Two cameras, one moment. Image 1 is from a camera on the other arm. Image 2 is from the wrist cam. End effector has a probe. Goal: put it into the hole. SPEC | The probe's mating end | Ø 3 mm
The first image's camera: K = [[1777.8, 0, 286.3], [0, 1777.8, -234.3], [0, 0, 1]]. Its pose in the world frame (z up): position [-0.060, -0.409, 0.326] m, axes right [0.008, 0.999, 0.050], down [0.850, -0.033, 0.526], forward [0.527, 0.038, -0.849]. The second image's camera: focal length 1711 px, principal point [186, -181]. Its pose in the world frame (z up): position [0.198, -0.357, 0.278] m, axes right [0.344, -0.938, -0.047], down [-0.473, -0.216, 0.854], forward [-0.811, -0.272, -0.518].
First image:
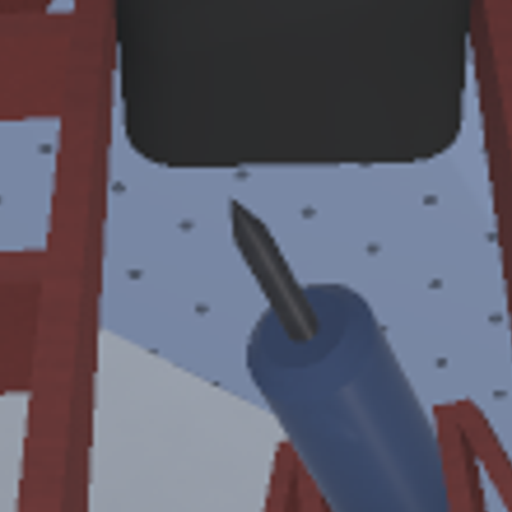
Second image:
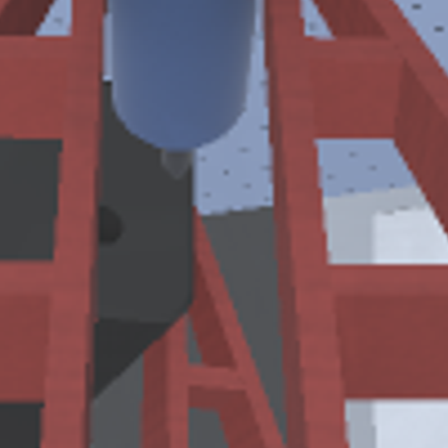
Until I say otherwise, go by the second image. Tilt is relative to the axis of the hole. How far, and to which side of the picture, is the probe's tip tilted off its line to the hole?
19° to the right
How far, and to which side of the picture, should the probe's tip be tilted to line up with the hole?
19° to the left
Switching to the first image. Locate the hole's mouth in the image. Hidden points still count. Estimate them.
[263, 78]
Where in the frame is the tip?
[231, 200]
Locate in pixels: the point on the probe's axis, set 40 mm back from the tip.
[380, 465]
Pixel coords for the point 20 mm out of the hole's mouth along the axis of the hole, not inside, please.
[266, 245]
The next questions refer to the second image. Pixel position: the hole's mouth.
[104, 225]
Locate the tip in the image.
[175, 177]
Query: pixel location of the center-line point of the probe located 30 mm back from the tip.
[181, 32]
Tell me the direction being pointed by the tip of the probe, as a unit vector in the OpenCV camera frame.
[-0.02, 0.57, 0.82]
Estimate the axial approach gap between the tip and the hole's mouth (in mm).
14.1 mm
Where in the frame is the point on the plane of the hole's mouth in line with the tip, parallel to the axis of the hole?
[129, 230]
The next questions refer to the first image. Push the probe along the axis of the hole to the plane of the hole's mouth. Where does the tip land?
[227, 80]
